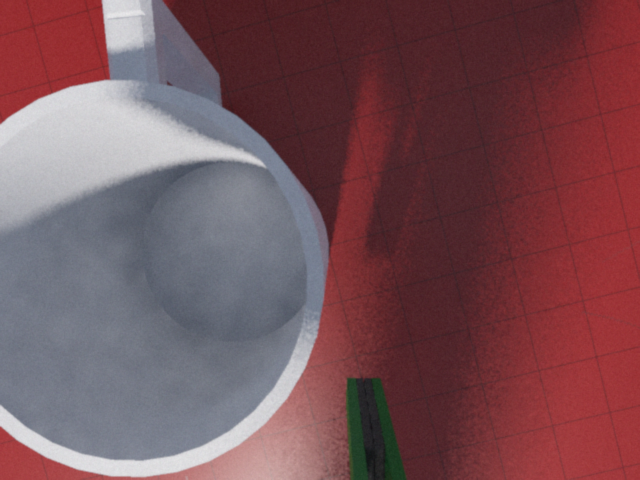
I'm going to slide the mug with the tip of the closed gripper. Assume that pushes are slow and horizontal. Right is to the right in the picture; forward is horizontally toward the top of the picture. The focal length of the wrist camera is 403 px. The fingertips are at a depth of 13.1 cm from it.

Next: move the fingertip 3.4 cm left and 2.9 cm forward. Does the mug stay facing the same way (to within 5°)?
Yes.

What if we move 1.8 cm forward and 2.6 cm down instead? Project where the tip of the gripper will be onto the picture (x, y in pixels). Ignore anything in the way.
(358, 318)
